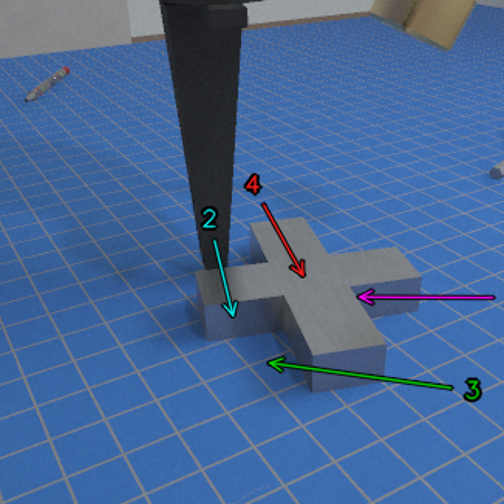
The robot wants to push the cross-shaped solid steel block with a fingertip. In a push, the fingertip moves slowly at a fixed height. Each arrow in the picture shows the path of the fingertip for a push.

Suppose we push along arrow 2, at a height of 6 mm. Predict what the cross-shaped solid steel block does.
It slides, and turns counterclockwise by about 30° (seen from above).
